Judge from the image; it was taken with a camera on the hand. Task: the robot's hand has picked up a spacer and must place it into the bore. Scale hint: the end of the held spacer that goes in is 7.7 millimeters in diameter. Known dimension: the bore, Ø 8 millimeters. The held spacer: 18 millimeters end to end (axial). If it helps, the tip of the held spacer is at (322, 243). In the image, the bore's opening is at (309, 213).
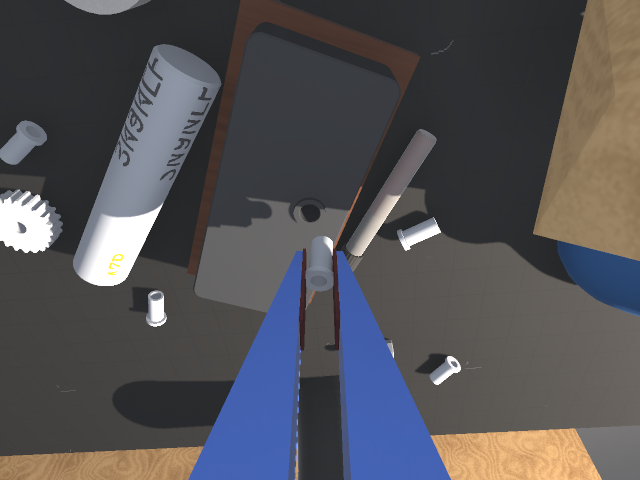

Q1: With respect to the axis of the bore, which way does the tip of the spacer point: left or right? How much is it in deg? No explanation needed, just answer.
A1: right, 4 degrees

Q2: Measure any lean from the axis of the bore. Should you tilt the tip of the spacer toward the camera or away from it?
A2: away

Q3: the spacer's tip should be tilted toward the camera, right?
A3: no

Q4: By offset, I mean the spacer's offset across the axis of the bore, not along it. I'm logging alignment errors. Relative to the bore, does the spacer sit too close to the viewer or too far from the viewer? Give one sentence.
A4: It sits too far from the viewer.

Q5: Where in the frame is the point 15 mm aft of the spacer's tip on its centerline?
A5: (319, 274)

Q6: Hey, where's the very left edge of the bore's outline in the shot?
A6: (299, 213)

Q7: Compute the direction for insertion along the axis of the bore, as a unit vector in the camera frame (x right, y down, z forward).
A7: [0.00, -0.58, 0.82]

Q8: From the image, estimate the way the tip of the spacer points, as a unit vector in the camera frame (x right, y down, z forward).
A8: [0.07, -0.68, 0.73]

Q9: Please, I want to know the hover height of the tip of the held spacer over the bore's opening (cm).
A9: 1.54 cm

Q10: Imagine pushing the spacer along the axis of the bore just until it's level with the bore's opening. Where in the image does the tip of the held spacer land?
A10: (322, 220)

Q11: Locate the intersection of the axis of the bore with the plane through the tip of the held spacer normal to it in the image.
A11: (308, 236)

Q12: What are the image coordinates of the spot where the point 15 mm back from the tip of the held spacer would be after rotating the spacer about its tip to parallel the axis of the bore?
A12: (322, 270)

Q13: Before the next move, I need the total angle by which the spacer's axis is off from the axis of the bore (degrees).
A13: 9 degrees
